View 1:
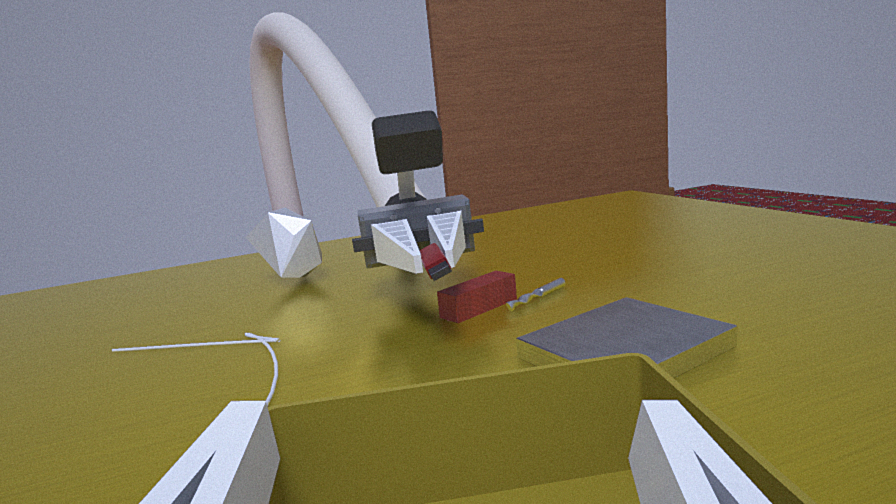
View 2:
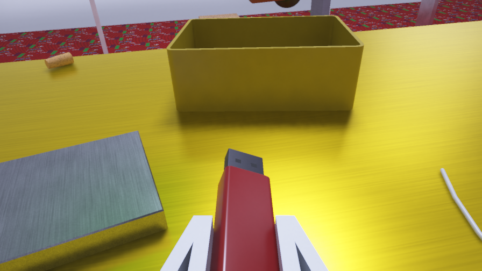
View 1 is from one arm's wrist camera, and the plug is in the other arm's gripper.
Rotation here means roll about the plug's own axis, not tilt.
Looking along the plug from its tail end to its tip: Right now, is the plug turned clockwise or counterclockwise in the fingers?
clockwise
